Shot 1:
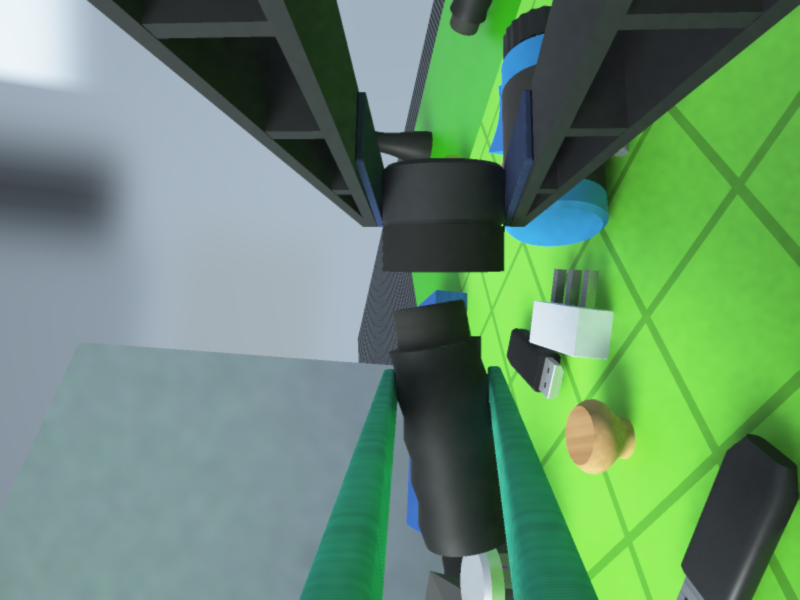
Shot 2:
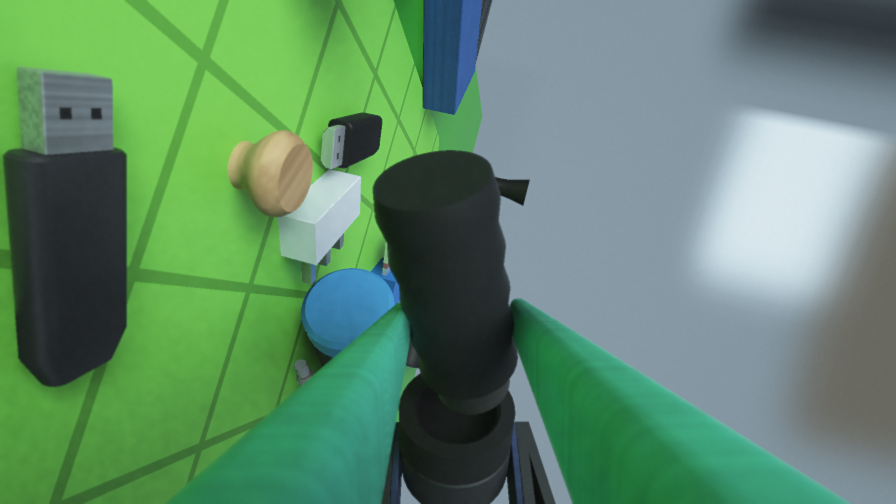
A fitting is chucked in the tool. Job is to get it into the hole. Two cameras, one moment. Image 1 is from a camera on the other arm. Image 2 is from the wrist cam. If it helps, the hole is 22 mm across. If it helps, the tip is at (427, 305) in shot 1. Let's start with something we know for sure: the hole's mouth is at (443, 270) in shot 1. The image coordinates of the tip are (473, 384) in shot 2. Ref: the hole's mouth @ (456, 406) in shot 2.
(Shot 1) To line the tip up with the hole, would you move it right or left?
right
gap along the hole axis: 9.0 mm
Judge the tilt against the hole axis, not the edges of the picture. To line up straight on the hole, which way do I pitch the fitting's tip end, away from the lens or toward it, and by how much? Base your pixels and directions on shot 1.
Toward the lens, 3.8°
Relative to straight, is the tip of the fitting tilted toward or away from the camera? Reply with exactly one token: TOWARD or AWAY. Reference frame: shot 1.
AWAY
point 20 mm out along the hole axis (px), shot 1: (442, 346)
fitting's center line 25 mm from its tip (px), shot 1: (444, 399)
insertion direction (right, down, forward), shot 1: [0.00, -1.00, -0.06]
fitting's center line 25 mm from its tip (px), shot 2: (459, 315)
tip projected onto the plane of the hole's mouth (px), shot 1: (428, 270)
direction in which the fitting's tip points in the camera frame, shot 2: [0.16, 0.79, 0.59]
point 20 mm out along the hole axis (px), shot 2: (459, 352)
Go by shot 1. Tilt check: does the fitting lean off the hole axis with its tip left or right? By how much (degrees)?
left, 10.1°
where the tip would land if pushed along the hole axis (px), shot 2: (471, 407)
